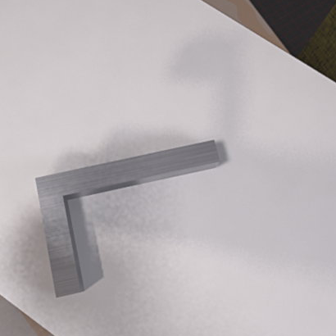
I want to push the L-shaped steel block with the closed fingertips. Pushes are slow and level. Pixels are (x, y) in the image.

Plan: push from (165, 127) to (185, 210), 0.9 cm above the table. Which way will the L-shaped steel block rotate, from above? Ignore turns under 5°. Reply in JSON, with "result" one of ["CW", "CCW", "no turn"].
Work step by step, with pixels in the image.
In the image, it goes mostly down.
The center of mass is at (106, 197).
The push's line passes right of the center of mass.
Pushing down, right of the center of mass, turns it clockwise.
Answer: {"result": "CW"}
